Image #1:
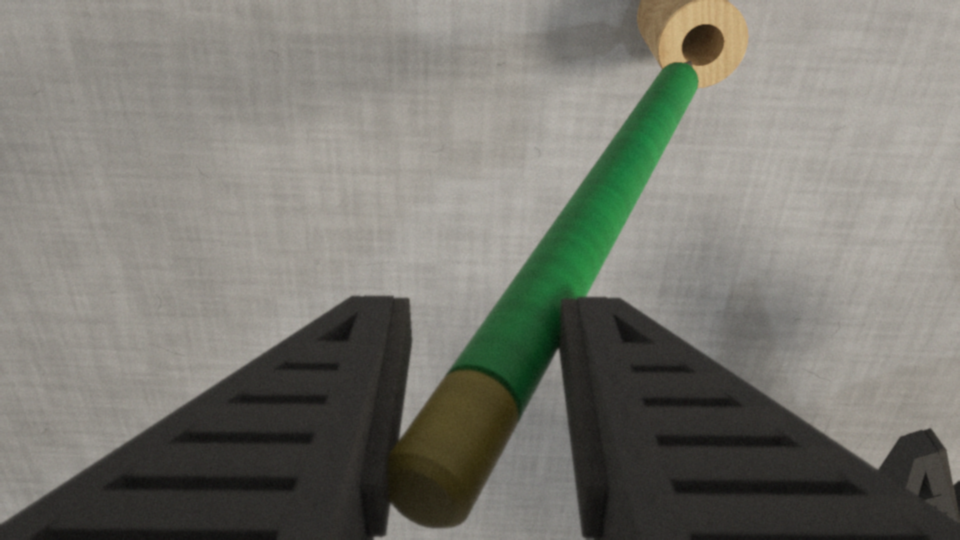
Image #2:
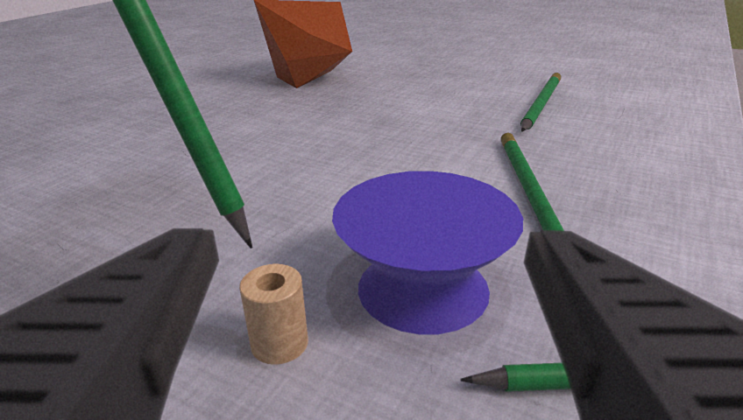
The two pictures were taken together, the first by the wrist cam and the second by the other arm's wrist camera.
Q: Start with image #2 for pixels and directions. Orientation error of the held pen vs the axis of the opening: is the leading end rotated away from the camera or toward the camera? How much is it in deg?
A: 16° toward
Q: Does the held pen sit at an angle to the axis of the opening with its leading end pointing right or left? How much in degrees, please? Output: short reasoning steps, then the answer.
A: Leading end at [251, 247]
50 mm back along its center line: [187, 117]
If it were straight, that would be at [229, 115]
The difference has a component of 44.6 px left
At about 3.25 px/mm, that's 44.6 / 3.25 = 13.7 mm
Its rear end leans asin(13.7 / 50) = 16° that way, so its leading end points right
Answer: 16° right
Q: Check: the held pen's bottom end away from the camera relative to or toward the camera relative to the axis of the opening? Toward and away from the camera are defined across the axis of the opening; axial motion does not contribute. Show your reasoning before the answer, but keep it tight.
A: Image #2: leading end at [251, 247], opening at [270, 281]
Image #1: leading end at [689, 62], opening at [702, 45]
Let g be the gap along the axis, d the offset away from image #2's camera, and s the offset to the right in image #2
s ≈ -4.8 mm
In image #2 it looks 13.0 mm out along the axis: 0.79 g + 0.61 d + 0.01 s = 13.0
In image #1 it looks 1.2 mm out along the axis: 0.38 g - 0.92 d + 0.05 s = 1.2
Solving: g = 13.4 mm, d = 4.0 mm
Answer: away
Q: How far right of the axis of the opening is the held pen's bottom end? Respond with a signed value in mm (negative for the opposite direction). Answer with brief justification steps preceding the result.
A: Leading end at [251, 247], opening at [270, 281]
Gap along the axis ≈ 13.5 mm
Pushed straight in, it lands at [256, 277]
Its miss has a component of 13.3 px left
Scale that way ≈ 2.77 px/mm
Offset = 13.3 / 2.77 = 4.8 mm
Answer: -4.8
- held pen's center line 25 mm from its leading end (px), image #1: [669, 95]
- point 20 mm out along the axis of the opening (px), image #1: [723, 70]
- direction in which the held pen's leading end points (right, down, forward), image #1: [0.39, -0.49, 0.78]
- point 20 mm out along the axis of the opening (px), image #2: [263, 236]
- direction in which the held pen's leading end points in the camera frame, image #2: [0.35, 0.88, 0.32]
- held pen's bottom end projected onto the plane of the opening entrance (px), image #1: [677, 45]
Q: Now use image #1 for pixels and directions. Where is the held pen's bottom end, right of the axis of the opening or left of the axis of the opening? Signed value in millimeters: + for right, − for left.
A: -6.2
